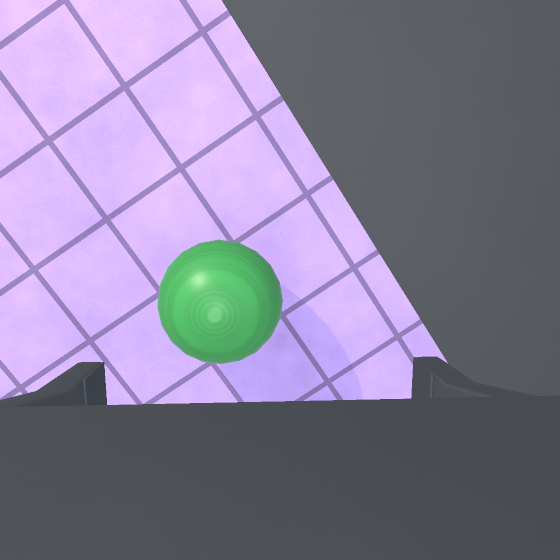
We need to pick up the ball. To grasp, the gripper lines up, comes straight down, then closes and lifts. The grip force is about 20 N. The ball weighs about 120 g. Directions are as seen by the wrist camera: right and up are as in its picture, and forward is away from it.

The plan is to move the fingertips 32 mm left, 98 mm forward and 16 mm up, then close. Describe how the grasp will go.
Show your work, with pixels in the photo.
Open fingertips: (123, 316) and (304, 314)
Their height above the table: 37 mm
Way in: clear.
The fingers overlap it by 35 mm from their tips.
Width at the pads: 72 mm
Once gripped, the pads press on it head-on.
Weight: about 120 g
Center of mass: (221, 301), 8 mm horizontally from the middle of where it's gripped
The pads can hold that.
Answer: It's held firmly, and lifts cleanly.
